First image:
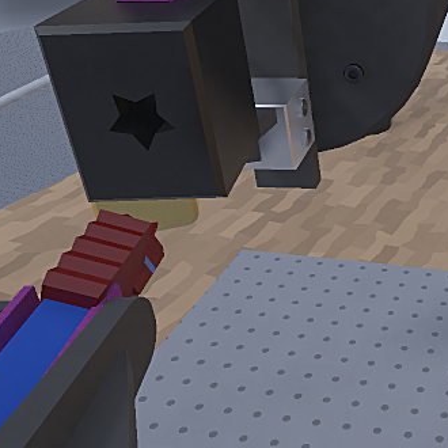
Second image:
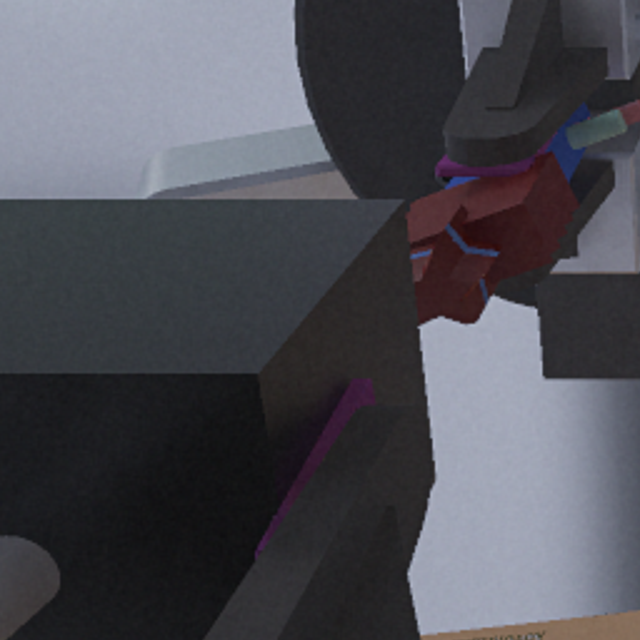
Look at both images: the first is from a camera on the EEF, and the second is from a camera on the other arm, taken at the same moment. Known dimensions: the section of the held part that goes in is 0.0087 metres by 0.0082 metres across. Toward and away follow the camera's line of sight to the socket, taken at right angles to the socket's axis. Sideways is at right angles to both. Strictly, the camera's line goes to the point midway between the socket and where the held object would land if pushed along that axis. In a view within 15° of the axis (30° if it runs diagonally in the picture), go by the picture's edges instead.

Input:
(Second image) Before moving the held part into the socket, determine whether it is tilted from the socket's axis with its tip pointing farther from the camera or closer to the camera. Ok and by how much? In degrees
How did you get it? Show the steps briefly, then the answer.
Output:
Tip at [436, 296]
20 mm back along its center line: [495, 204]
If it were straight, that would be at [495, 206]
The difference has a component of 1.4 px closer to the camera
At about 8.66 px/mm, that's 1.4 / 8.66 = 0.2 mm
Its tail end leans asin(0.2 / 20) = 1° that way, so its tip points farther from the camera
Answer: 1° farther
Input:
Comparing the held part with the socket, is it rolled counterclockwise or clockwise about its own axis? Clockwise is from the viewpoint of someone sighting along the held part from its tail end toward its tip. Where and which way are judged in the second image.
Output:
Clockwise
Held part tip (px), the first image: [139, 234]
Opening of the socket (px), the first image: [140, 120]
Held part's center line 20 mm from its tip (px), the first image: [69, 332]
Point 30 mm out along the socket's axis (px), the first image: [37, 227]
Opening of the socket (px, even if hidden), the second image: [222, 349]
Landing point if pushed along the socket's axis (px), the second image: [374, 392]
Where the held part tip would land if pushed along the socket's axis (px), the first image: [178, 179]
